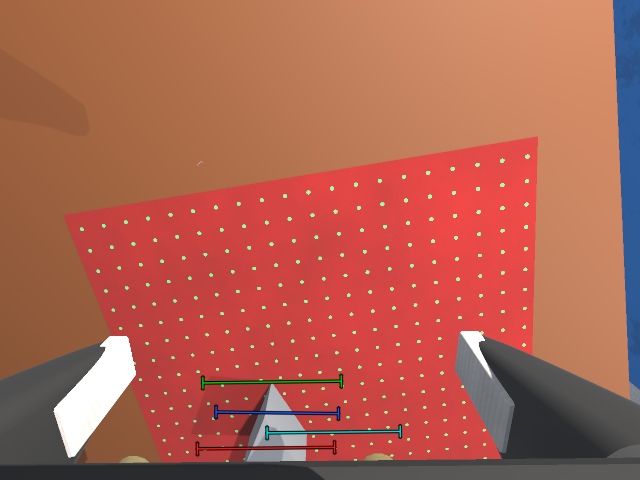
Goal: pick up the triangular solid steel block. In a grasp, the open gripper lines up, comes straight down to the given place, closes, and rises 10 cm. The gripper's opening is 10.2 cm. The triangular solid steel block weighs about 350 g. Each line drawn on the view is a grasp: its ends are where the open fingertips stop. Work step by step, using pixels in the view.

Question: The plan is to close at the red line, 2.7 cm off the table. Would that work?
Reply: Open fingertips: [197, 448] and [334, 447]
Way in: clear.
The fingers overlap it by 0.9 cm from their tips.
Width at the pads: 3.8 cm
Once gripped, the pads press on it about 25° from head-on.
Weight: about 350 g
Center of mass: [273, 435], 0.2 cm horizontally from the middle of where it's gripped
The pads can hold that.
Answer: Yes.
